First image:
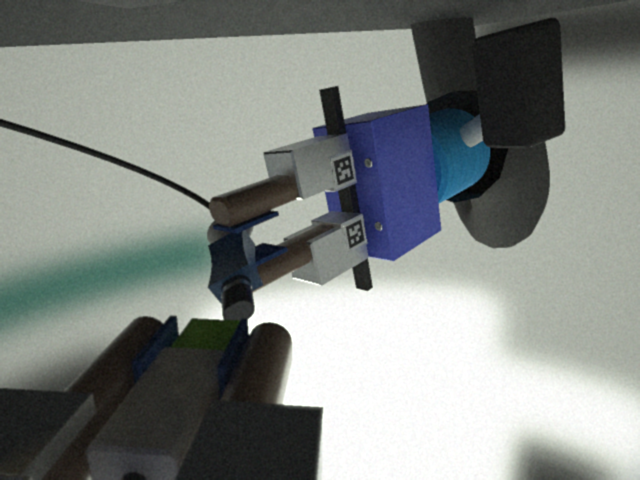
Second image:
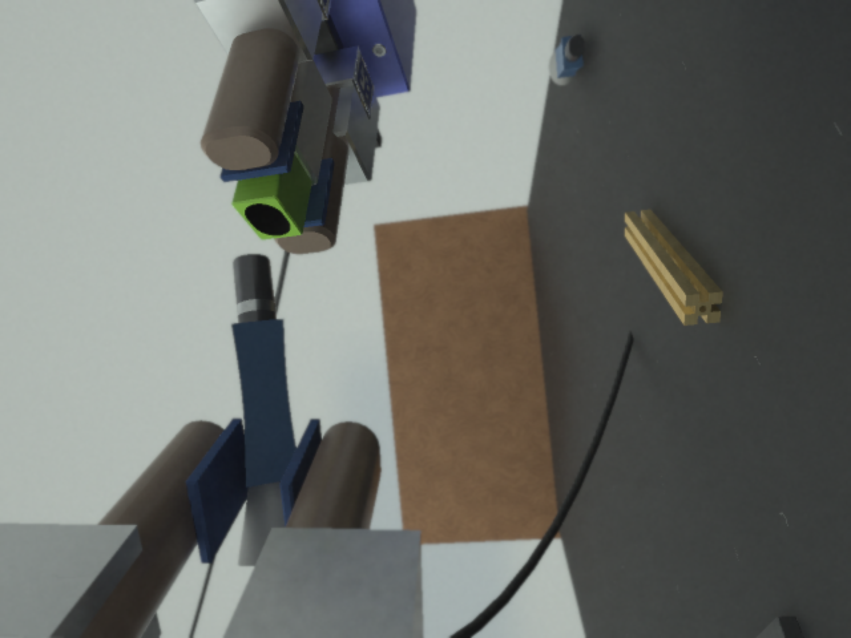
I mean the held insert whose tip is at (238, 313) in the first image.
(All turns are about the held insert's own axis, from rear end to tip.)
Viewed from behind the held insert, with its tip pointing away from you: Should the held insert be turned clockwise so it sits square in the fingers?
no
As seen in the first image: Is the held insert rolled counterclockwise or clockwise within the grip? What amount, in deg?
counterclockwise, 18°
